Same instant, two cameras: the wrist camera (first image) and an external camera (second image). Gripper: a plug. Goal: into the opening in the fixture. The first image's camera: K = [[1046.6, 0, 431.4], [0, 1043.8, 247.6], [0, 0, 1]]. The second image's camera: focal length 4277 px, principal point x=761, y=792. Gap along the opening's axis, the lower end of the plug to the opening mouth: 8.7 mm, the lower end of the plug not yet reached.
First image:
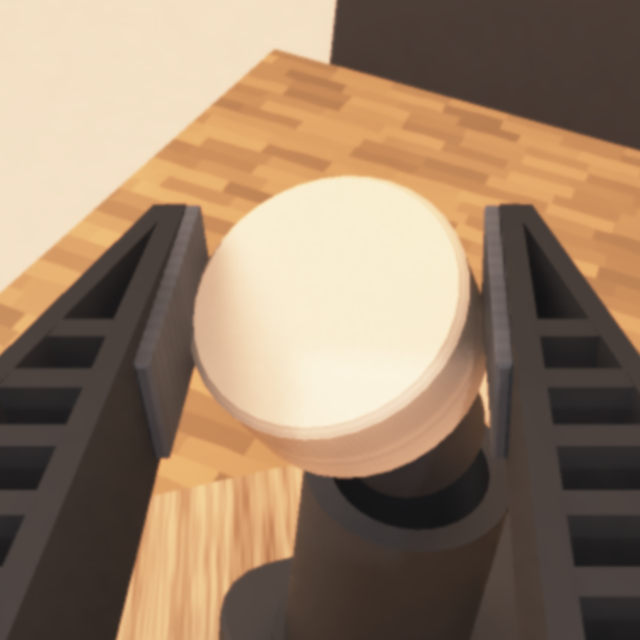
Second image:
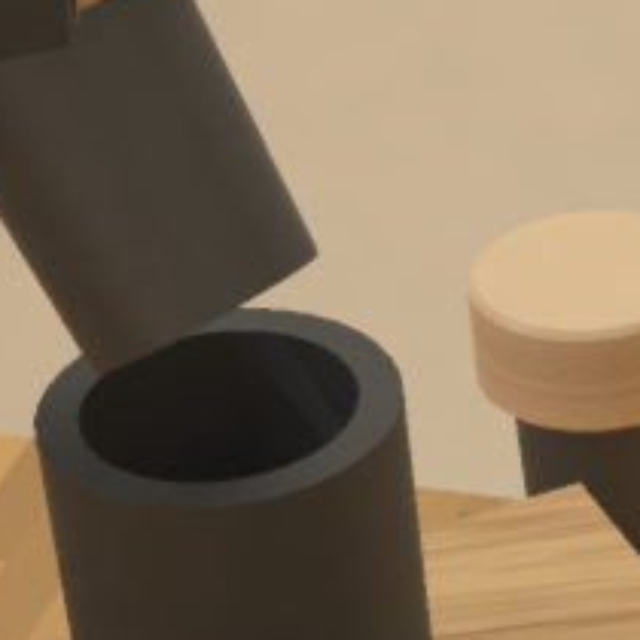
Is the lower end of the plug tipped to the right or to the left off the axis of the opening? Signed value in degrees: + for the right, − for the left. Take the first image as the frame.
+17
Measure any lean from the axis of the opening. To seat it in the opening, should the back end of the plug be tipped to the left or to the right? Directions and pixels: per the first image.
right
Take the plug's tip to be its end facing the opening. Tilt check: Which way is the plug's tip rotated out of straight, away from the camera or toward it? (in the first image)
The tip is rotated 28° away from the camera.
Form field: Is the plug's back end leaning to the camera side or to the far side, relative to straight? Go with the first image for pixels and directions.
The back end leans 28° to the camera side.
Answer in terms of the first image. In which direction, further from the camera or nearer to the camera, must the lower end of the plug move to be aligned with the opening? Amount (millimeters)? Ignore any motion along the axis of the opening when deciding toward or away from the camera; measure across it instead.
0.2 mm further
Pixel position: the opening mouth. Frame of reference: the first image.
x=410, y=465
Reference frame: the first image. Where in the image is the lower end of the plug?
x=412, y=424
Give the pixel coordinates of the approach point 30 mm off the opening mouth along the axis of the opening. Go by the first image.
x=441, y=312
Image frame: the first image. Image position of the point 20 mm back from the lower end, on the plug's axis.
x=376, y=372
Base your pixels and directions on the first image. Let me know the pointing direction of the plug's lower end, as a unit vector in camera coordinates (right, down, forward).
[0.22, 0.48, 0.85]
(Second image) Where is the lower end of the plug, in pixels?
x=206, y=312
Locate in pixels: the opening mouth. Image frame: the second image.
x=218, y=404
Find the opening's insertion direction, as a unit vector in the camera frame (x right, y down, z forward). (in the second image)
[0.05, 0.79, 0.61]
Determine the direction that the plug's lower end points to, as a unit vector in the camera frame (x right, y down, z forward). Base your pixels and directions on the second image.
[0.46, 0.86, 0.23]
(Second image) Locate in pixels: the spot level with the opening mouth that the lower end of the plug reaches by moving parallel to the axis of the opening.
x=219, y=399
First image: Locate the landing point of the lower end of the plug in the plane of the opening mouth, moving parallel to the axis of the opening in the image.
x=404, y=464
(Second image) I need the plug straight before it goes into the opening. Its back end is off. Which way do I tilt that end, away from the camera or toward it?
Toward the camera.
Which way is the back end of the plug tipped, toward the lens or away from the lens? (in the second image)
Away from the lens
